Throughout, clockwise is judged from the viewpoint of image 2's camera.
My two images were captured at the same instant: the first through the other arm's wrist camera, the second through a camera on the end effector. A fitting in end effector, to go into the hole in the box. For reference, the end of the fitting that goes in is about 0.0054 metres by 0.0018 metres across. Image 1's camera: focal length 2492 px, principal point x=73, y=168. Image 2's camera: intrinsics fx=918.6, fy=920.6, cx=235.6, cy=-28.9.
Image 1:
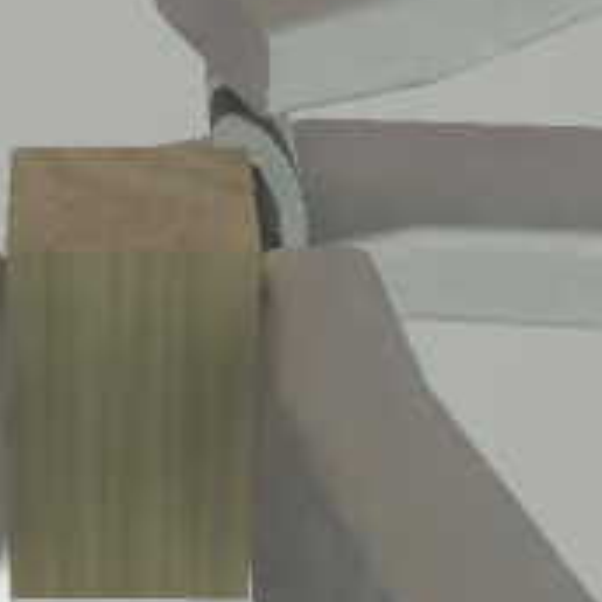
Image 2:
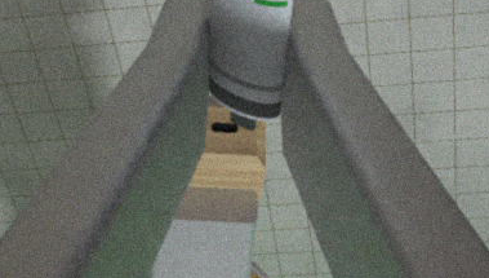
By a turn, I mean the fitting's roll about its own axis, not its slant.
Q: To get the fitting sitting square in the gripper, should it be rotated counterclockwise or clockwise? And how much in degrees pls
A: 25° counterclockwise
